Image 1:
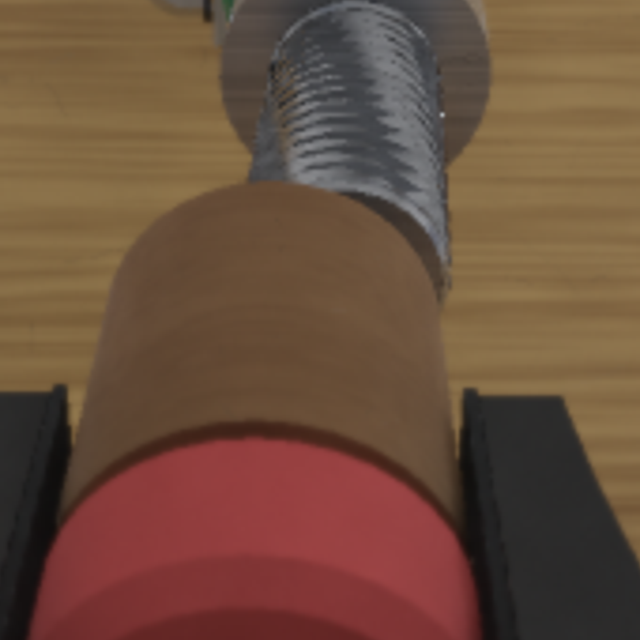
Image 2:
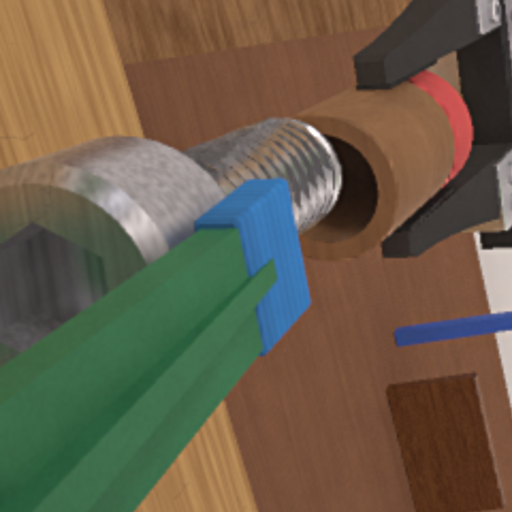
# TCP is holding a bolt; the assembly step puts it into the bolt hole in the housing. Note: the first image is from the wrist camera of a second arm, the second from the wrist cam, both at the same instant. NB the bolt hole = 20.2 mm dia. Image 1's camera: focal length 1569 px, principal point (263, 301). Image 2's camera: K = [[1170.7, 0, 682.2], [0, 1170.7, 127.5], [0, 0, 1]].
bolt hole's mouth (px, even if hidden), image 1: (272, 329)
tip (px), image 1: (340, 281)
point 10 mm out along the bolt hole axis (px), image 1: (275, 271)
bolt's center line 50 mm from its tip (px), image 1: (355, 66)
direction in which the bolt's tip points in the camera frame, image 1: [-0.08, 0.51, -0.86]
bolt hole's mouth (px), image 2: (323, 189)
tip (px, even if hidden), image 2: (287, 173)
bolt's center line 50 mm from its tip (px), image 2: (116, 260)
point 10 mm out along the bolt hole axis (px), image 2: (299, 205)
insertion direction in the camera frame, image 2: [0.11, -0.23, 0.97]
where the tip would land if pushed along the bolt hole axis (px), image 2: (312, 157)
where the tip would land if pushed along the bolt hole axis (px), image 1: (342, 341)
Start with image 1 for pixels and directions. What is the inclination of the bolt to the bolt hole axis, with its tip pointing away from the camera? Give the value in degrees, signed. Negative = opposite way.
+1
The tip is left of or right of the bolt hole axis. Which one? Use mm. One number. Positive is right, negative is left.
+5.8
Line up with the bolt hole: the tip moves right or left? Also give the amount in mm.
left, 5.8 mm
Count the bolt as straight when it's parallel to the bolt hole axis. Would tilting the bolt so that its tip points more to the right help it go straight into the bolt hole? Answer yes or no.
yes
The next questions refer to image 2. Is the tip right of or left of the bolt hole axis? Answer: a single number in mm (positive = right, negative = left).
-1.6
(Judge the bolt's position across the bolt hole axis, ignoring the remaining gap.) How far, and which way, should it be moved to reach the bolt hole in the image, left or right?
1.6 mm right
